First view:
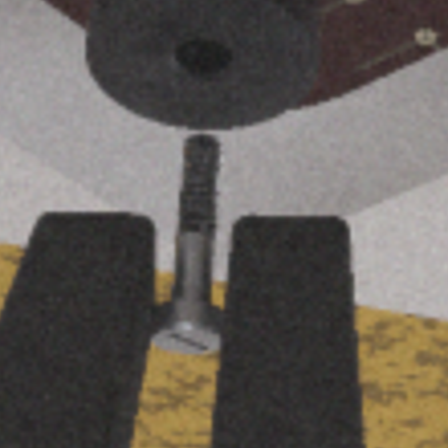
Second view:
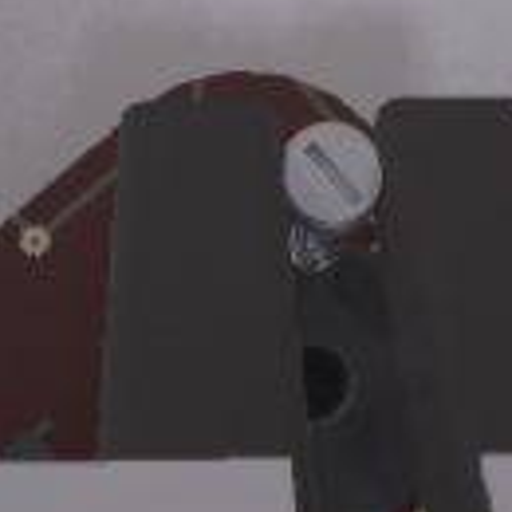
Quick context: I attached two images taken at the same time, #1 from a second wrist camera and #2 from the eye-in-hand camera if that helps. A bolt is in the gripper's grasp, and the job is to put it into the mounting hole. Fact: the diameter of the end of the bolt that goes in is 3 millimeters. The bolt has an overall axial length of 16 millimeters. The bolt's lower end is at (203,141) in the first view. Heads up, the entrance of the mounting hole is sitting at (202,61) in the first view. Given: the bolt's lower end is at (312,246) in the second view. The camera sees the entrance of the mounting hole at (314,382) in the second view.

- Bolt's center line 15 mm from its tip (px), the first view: (188,331)
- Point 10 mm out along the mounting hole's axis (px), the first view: (193,174)
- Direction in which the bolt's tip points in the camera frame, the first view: [0.00, -0.86, 0.51]
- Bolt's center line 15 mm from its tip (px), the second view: (331,177)
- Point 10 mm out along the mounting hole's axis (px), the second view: (326,379)
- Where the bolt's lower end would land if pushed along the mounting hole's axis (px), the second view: (311,248)
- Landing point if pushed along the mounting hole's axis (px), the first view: (204,124)

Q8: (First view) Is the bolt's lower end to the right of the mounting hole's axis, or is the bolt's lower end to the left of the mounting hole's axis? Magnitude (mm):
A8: Right, 1 mm

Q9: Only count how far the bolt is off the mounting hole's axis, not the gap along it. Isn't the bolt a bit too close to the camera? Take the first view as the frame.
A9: No

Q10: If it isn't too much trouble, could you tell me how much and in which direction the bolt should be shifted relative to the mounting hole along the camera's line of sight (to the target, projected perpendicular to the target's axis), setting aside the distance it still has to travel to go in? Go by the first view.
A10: 8 mm toward the camera

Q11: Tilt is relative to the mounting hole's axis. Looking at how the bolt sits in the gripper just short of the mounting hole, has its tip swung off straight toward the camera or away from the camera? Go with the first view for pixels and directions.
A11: Its tip has swung 9° toward the camera.

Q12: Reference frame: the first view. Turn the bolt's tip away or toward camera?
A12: away
